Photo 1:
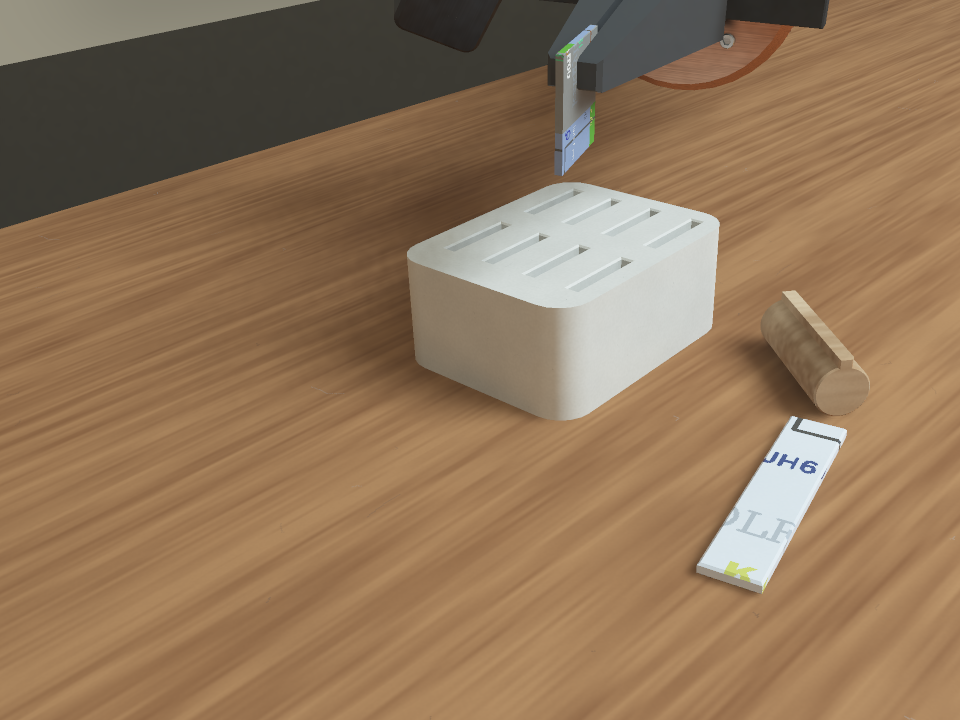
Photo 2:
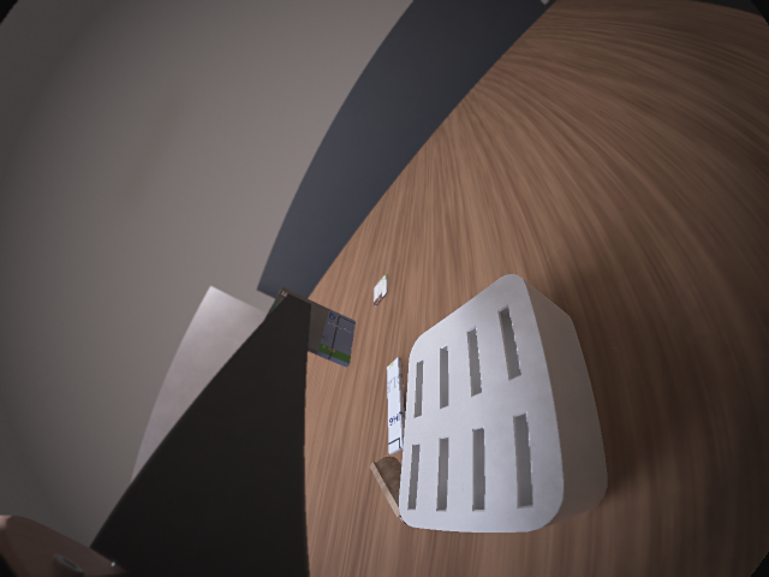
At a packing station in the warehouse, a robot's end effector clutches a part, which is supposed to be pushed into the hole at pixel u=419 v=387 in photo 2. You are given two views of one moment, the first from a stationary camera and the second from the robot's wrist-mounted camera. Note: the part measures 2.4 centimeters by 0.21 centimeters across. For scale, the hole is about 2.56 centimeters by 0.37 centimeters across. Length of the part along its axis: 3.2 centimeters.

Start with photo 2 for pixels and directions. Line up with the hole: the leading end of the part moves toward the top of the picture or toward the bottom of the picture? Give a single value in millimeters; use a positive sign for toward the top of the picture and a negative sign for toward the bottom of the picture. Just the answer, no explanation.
-7.4
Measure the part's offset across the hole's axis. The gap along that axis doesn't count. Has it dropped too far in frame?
No
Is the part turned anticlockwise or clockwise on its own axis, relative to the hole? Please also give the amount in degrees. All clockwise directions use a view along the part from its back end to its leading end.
anticlockwise, 17 degrees
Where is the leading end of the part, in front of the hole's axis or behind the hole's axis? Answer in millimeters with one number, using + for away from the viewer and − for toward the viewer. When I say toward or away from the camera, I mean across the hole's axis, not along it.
-0.8
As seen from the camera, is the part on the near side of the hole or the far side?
near
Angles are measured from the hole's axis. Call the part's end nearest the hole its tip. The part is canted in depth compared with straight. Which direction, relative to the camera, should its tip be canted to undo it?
Away from the camera
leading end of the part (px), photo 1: [574, 158]
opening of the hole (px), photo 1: [600, 273]
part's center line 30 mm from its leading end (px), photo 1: [577, 46]
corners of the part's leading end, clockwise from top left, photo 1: [586, 140], [594, 141], [562, 176], [554, 175]
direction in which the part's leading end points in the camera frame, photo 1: [0.03, 0.82, 0.57]
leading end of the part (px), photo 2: [351, 342]
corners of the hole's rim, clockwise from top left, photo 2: [417, 362], [422, 359], [420, 414], [414, 416]
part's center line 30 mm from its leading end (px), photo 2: [276, 308]
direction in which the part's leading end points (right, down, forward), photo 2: [0.87, 0.42, 0.25]
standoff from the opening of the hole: 34.8 mm
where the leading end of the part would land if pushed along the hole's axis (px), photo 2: [426, 371]
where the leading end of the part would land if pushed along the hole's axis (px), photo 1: [574, 276]
